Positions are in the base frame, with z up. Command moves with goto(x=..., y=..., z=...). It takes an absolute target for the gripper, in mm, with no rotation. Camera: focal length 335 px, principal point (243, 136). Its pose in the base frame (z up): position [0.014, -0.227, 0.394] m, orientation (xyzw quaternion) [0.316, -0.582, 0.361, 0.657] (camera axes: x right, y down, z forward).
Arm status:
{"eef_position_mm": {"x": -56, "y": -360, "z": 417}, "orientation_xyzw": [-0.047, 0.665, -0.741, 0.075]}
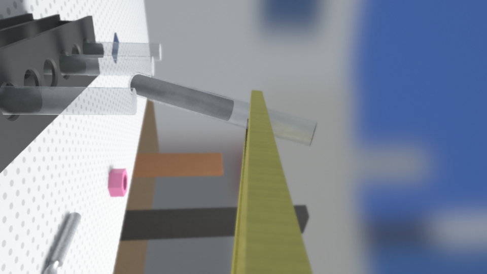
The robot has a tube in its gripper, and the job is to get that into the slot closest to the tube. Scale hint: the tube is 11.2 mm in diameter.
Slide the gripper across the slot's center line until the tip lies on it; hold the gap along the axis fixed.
goto(x=-57, y=-358, z=417)
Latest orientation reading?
[-0.047, 0.665, -0.741, 0.075]
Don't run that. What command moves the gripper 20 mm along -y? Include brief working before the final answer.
Now at {"x": -56, "y": -360, "z": 417}
Move by {"x": 0, "y": -20, "z": 0}
x: -56 + 0 = -56
y: -360 - 20 = -380
z: 417 + 0 = 417
So: goto(x=-56, y=-380, z=417)
